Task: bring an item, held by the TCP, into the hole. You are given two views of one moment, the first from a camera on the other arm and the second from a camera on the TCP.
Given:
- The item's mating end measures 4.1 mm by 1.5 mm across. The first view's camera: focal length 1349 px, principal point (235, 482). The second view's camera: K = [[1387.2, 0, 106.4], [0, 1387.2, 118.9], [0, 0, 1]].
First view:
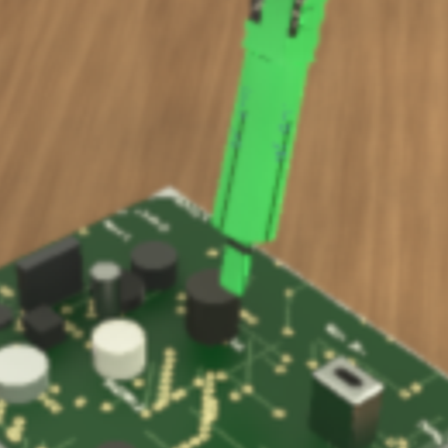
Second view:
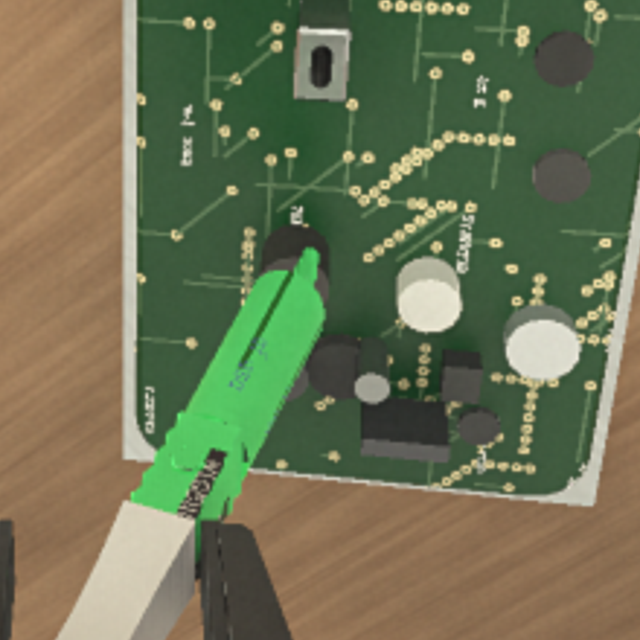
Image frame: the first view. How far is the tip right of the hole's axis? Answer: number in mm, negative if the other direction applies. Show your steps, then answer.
Tip at (231, 287), hole at (348, 377)
Gap along the axis ≈ 1.3 mm
Pushed straight in, it lands at (231, 295)
Its miss has a component of 122.4 px left
Scale that way ≈ 7.72 px/mm
Offset = 122.4 / 7.72 = 15.9 mm
=> -15.9

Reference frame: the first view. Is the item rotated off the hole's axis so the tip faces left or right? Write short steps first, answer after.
Tip at (231, 287)
30 mm back along its center line: (275, 65)
If it were straight, that would be at (238, 82)
The difference has a component of 33.9 px right
At about 8.42 px/mm, that's 33.9 / 8.42 = 4.0 mm
Its rear end leans asin(4.0 / 30) = 8° that way, so its tip points left
=> left

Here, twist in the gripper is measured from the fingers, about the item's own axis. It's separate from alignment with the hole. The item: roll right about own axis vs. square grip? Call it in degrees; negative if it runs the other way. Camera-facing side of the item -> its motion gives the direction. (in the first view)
1

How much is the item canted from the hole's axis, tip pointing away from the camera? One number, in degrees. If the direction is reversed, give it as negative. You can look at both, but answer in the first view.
-12

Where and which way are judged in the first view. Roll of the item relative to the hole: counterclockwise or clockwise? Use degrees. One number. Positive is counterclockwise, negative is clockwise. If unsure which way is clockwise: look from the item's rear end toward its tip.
0

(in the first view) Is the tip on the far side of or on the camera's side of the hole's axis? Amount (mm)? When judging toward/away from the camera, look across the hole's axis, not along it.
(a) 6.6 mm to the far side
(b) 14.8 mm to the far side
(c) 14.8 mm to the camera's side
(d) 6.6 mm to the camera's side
b

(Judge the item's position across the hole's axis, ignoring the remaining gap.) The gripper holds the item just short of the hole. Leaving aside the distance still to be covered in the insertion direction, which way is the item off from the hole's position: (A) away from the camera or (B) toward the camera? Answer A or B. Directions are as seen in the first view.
A

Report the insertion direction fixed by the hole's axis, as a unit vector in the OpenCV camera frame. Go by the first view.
[-0.03, 0.70, 0.72]

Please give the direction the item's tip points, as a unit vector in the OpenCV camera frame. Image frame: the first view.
[-0.18, 0.81, 0.56]

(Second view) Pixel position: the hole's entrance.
(321, 67)

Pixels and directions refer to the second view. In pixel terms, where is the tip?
(310, 263)

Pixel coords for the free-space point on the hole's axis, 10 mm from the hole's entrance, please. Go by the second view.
(318, 108)

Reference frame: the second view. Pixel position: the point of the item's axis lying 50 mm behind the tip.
(127, 607)

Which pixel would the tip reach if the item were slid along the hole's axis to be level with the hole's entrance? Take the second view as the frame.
(311, 257)

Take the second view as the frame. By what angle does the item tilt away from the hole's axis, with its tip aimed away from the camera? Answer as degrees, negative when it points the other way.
-3
